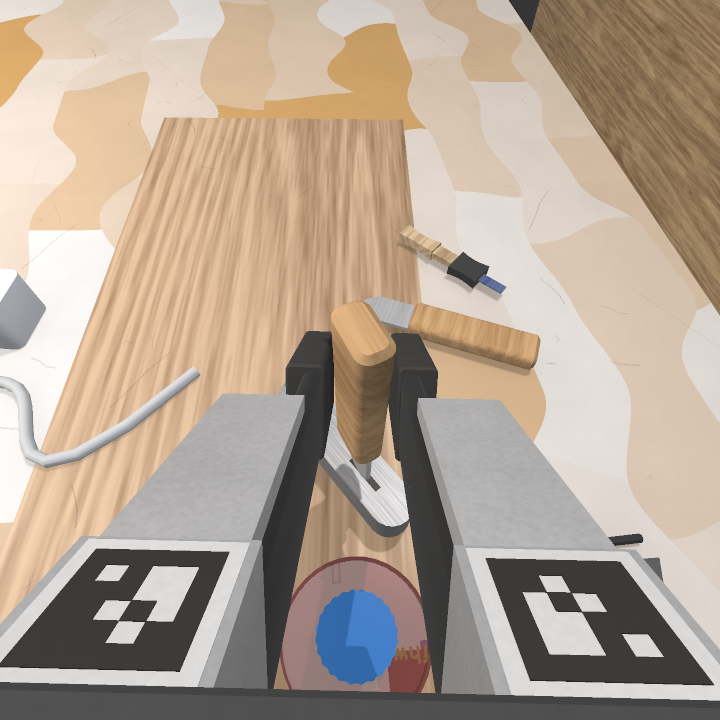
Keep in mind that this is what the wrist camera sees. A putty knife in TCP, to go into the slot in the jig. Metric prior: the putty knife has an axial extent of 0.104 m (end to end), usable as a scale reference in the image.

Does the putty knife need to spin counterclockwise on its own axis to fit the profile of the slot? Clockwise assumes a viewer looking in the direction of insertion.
yes
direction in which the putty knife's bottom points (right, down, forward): [-0.02, 0.54, 0.84]
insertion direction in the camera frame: [-0.02, 0.54, 0.84]
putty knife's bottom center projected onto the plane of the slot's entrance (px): (357, 472)
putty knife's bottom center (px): (357, 467)

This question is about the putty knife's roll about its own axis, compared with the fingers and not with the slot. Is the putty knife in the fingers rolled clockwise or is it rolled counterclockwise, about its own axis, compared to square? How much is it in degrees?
counterclockwise, 28°

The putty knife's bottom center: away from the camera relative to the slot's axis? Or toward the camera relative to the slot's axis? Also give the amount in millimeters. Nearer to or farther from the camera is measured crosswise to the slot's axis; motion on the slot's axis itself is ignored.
away, 0.5 mm

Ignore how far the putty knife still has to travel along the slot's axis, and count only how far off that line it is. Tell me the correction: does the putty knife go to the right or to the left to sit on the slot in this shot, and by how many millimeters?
To the right, 3.2 millimeters
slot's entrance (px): (364, 473)

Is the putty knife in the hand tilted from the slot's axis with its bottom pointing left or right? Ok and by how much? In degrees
0°
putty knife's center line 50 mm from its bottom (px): (359, 418)
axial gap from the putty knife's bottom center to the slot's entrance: 6.0 mm
